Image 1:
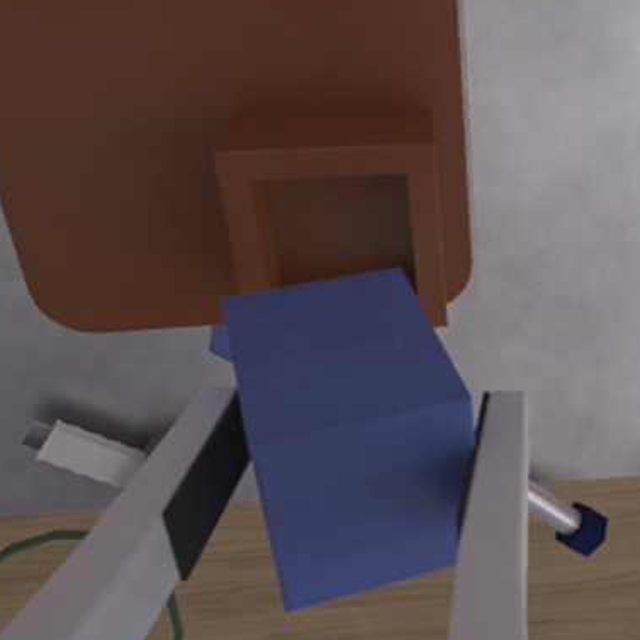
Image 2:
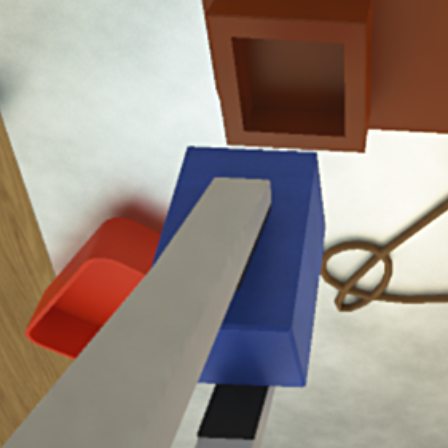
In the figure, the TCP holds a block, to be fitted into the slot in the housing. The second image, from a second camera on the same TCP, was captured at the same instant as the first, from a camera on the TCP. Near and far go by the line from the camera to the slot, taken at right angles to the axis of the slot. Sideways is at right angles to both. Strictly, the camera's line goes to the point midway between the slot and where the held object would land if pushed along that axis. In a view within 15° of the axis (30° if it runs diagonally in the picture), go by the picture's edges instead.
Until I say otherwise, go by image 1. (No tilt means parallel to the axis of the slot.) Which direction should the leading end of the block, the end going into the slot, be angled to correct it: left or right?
right
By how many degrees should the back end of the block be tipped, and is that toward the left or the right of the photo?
12.6°, toward the left.
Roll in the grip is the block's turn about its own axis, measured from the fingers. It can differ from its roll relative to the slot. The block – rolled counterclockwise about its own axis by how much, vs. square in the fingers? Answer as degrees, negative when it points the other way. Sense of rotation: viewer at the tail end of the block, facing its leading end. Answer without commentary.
0.1
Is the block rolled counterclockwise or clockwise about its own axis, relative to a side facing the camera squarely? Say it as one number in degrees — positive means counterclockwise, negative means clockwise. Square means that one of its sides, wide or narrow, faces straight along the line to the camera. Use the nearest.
-8.1
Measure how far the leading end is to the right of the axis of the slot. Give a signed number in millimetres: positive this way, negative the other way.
0.1
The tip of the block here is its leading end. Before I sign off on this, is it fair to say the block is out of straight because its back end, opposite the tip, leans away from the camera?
No
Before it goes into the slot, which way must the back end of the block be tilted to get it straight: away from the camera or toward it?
The back end must be tilted 3.3° away from the camera.
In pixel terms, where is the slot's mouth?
(338, 246)
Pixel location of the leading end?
(324, 355)
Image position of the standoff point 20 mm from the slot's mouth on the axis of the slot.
(331, 302)
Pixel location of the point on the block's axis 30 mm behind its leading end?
(368, 482)
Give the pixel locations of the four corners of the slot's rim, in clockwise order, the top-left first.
(249, 181), (406, 173), (418, 305), (273, 315)
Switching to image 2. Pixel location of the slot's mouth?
(291, 89)
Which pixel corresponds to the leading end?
(262, 186)
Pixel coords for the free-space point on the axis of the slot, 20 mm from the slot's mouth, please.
(276, 139)
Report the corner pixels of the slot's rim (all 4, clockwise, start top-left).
(230, 36), (344, 43), (345, 137), (243, 131)
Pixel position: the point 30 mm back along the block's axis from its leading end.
(233, 329)
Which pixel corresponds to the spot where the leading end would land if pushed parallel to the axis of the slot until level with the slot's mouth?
(291, 90)
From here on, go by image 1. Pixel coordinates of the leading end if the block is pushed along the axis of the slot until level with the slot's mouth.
(338, 246)
